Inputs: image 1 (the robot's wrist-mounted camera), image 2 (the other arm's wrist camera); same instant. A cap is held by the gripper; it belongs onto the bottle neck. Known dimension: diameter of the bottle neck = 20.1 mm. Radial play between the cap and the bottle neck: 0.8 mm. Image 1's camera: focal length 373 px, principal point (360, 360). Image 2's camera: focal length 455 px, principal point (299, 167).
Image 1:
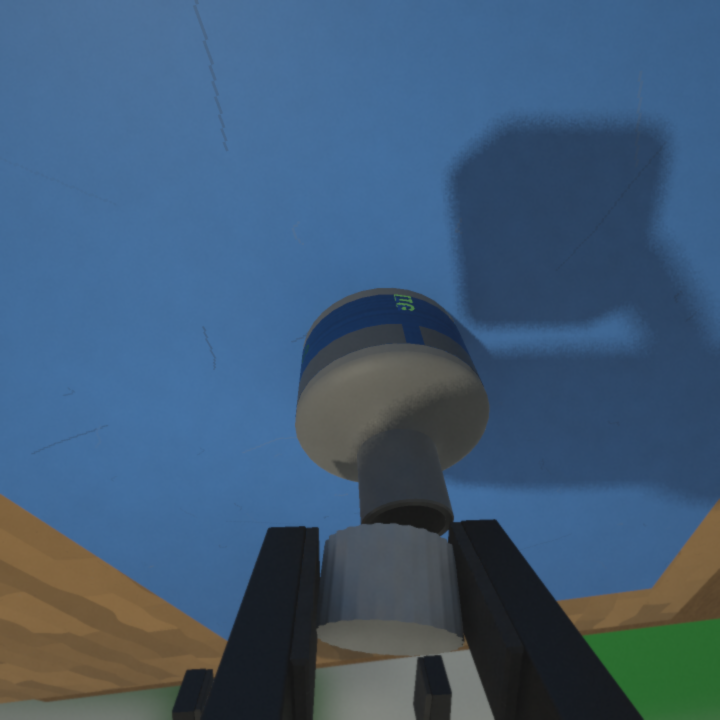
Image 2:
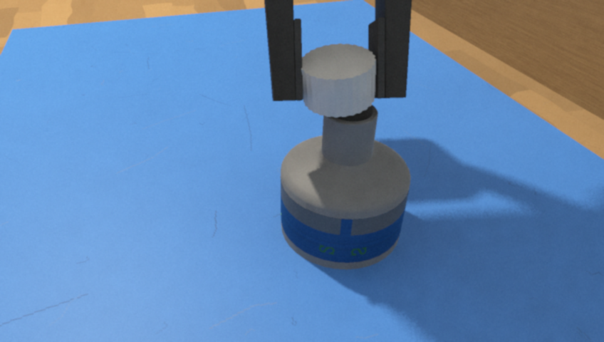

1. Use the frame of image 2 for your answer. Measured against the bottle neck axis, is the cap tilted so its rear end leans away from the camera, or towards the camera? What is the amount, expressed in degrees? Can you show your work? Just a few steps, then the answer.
If it were straight, the cap would be seen about 63° from end-on
It's seen about 58° from end-on
Its rear end leans 63 - 58 = 5° towards the camera, so its leading end points away from the camera
Answer: towards, 5°
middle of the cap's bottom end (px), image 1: (388, 551)
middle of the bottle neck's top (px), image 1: (407, 525)
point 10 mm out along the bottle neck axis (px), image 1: (415, 576)
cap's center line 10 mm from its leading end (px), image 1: (387, 609)
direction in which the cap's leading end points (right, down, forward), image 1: [0.06, -0.68, 0.73]
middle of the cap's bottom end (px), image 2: (338, 97)
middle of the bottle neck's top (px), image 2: (350, 110)
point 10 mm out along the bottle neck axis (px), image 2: (353, 85)
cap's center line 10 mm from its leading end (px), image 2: (337, 72)
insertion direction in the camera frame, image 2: [-0.02, 0.81, 0.59]
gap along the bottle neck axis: 5.4 mm
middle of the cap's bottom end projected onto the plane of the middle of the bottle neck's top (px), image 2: (337, 110)
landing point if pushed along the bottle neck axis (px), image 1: (385, 525)
